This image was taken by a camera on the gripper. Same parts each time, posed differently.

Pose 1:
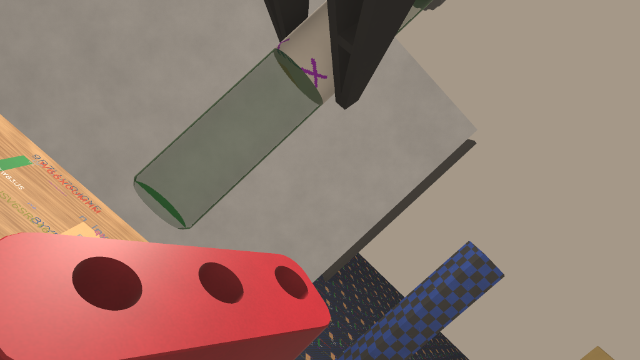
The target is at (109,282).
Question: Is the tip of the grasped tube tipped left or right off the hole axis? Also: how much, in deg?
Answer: Left, 11°
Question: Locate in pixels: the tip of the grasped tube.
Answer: (160,205)

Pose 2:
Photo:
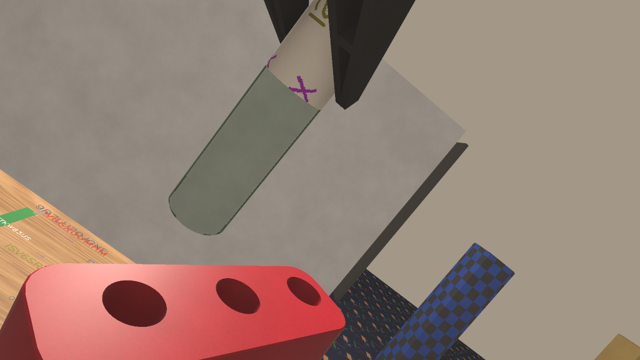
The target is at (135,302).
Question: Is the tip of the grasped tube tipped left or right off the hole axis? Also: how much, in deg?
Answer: Left, 6°
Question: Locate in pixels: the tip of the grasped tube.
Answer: (195,214)

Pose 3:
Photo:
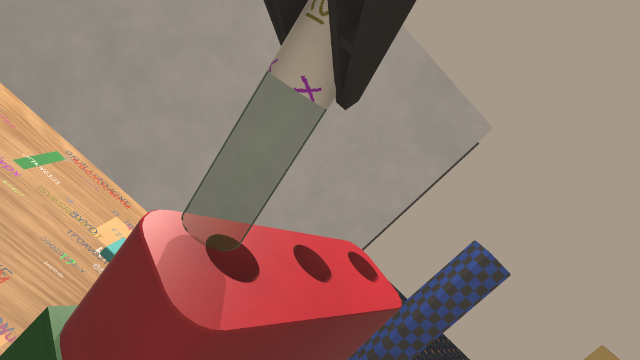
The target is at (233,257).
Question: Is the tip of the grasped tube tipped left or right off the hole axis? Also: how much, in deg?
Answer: Right, 7°
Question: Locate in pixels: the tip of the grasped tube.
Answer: (210,232)

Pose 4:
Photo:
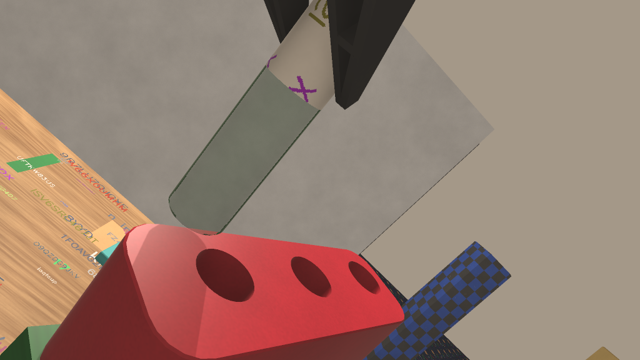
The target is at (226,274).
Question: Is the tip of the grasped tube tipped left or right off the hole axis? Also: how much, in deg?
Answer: 0°
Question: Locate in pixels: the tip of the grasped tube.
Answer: (195,214)

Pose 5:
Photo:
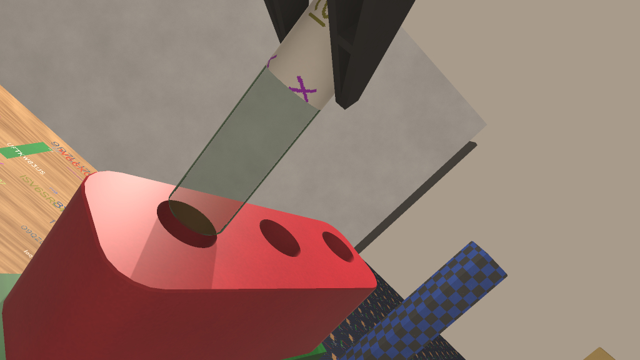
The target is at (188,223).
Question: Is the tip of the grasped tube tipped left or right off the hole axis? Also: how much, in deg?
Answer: 0°
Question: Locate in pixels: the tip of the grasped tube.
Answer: (195,214)

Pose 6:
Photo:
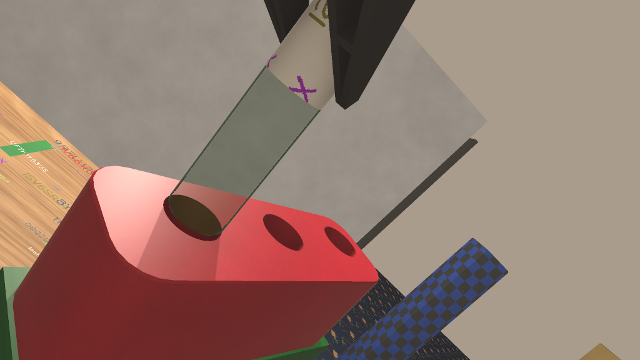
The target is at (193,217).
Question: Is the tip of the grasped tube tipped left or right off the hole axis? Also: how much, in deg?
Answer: 0°
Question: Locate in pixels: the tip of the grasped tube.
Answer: (195,214)

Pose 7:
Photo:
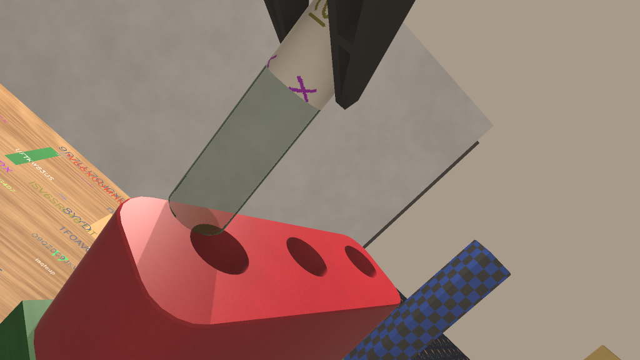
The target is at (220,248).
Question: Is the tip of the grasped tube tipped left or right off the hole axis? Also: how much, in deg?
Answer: 0°
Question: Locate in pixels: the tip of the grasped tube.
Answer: (195,214)
